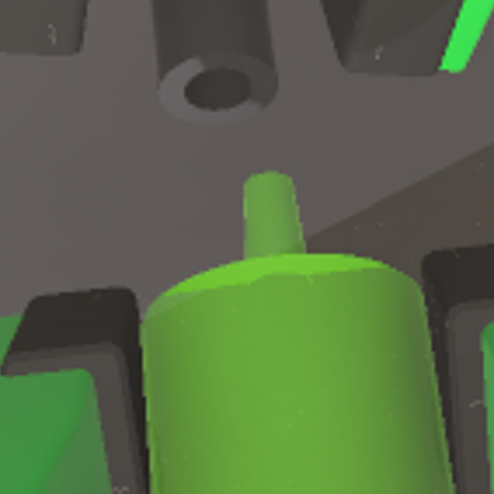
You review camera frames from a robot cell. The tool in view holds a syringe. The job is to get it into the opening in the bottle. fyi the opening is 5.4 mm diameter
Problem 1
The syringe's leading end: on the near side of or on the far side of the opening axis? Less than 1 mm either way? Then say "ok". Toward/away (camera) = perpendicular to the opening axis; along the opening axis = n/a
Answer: far side
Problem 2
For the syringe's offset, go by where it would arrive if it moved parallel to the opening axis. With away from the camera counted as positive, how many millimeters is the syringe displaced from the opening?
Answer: 8 mm
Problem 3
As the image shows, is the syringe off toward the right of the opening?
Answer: Yes
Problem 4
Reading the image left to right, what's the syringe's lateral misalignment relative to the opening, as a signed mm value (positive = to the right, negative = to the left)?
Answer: +3 mm
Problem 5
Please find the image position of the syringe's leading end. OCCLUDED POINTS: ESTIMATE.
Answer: (267, 185)
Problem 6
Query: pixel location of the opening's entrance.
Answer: (218, 89)
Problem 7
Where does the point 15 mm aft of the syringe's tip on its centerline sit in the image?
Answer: (286, 353)
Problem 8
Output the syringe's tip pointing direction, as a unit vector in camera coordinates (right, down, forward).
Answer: [-0.09, -0.91, 0.39]
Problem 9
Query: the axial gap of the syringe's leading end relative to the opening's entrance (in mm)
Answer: 4
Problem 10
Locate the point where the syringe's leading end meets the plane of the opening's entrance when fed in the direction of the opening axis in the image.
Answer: (262, 143)
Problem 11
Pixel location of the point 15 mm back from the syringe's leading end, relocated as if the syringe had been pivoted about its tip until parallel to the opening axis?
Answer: (288, 352)
